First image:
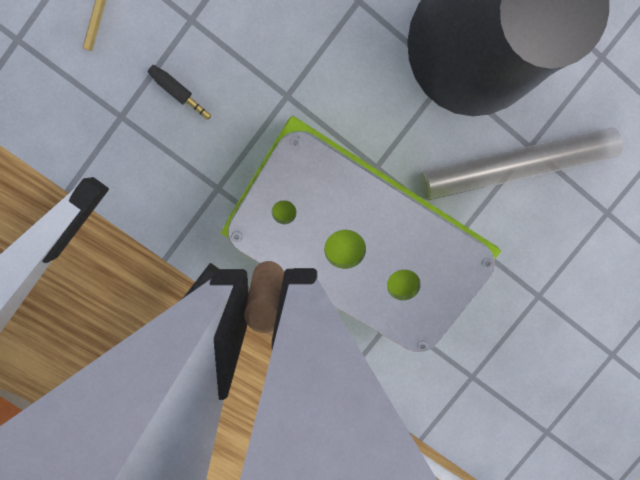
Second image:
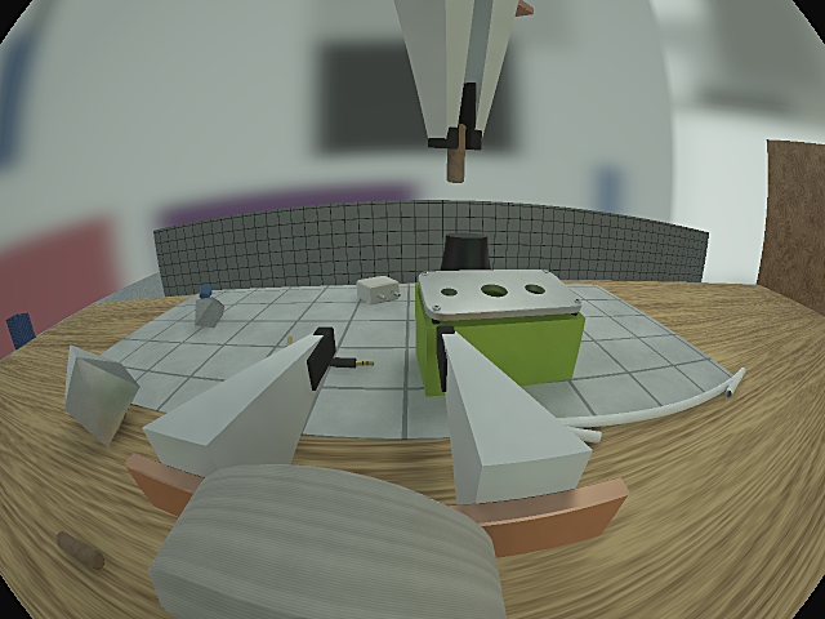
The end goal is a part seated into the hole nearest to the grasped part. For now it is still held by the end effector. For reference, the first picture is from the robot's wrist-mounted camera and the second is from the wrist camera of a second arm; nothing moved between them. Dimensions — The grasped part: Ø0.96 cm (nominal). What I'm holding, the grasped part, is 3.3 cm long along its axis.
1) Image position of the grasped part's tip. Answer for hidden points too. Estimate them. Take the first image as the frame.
(268, 274)
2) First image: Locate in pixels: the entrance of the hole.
(284, 212)
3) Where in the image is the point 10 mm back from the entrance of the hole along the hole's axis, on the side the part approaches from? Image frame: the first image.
(282, 219)
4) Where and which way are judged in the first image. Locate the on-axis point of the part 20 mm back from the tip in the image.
(265, 298)
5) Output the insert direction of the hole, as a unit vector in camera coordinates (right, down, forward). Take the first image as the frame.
[0.01, -0.32, 0.95]
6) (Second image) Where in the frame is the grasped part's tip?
(455, 182)
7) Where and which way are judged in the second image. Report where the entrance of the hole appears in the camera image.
(449, 292)
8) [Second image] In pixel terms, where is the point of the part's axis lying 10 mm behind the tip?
(455, 164)
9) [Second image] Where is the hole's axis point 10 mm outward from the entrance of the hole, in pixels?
(450, 277)
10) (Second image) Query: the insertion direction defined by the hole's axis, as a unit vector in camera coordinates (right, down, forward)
[-0.01, 0.86, 0.52]
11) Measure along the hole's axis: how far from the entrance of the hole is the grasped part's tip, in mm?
67.6 mm
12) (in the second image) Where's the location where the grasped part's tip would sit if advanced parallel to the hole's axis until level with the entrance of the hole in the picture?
(449, 292)
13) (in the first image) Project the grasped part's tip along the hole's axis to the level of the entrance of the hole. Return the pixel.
(284, 212)
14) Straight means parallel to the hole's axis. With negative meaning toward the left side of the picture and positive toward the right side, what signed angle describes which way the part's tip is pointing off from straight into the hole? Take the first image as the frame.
-2°
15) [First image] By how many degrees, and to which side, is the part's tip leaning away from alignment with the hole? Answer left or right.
2 degrees, left
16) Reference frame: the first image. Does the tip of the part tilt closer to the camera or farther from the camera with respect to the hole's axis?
farther
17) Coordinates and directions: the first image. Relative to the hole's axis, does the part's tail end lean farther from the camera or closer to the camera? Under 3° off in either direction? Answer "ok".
closer
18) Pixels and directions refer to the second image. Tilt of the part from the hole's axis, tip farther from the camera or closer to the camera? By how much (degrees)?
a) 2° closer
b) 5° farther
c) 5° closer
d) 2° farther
c
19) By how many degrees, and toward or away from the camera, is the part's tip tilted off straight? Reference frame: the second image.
5 degrees, toward the camera.
